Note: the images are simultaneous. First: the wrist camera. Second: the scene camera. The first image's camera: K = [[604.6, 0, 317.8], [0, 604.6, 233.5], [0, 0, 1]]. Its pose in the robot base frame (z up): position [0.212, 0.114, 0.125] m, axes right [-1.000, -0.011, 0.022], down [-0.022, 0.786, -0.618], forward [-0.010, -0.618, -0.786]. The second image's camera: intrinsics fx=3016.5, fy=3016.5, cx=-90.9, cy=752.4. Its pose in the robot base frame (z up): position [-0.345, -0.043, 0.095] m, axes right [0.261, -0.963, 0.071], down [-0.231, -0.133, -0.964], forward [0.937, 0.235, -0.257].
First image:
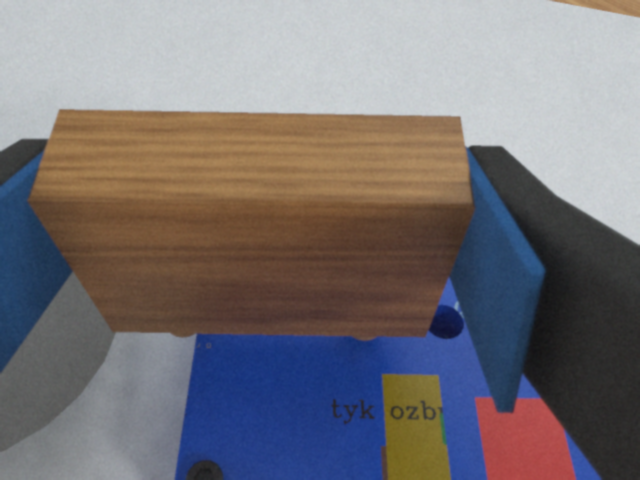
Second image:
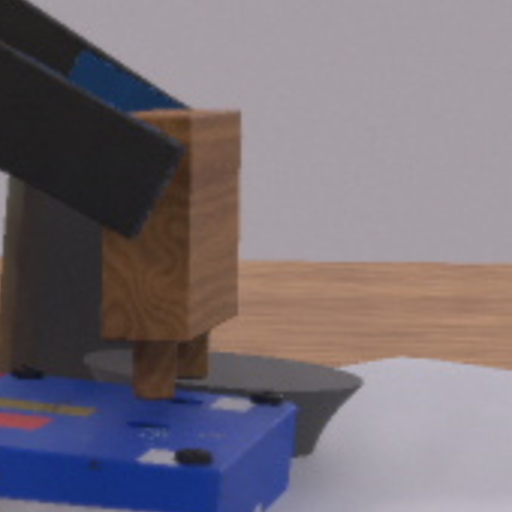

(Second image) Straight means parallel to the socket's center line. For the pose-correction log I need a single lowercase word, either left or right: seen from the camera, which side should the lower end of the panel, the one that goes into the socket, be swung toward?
left

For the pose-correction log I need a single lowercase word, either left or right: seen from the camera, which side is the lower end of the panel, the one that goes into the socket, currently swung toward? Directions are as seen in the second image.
right

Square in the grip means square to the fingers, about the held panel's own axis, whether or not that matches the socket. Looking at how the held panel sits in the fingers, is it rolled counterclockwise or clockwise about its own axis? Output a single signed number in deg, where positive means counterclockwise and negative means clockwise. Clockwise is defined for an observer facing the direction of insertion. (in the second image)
0

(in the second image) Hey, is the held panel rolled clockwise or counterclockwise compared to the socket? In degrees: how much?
0°

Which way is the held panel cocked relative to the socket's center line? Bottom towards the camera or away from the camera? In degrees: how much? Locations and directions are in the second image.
towards, 1°

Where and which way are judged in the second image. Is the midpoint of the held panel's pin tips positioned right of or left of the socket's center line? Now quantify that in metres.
right, 0.001 m

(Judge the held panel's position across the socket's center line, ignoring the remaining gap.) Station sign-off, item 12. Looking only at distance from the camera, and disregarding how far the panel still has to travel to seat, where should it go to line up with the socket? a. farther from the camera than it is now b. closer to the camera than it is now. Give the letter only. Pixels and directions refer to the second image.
b

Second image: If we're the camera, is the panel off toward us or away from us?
away from us

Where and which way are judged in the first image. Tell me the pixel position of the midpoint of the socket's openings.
[357, 319]

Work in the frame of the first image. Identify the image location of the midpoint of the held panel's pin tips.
[274, 322]

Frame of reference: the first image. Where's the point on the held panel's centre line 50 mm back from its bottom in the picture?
[256, 158]

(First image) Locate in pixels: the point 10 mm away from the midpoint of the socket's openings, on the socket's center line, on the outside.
[361, 293]

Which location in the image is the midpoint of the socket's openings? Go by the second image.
[166, 413]

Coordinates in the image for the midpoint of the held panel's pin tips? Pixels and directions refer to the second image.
[171, 387]

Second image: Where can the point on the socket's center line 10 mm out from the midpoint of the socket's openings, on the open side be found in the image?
[171, 358]

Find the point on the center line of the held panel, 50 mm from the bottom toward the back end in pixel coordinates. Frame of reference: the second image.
[175, 117]

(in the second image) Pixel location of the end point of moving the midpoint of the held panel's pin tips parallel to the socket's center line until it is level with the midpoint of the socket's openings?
[169, 400]

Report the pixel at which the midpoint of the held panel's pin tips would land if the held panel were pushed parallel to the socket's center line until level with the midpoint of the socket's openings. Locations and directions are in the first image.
[275, 328]

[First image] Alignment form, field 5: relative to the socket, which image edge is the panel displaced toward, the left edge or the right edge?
Left edge

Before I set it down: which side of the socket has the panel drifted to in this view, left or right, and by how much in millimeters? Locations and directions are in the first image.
Left, 17 millimeters
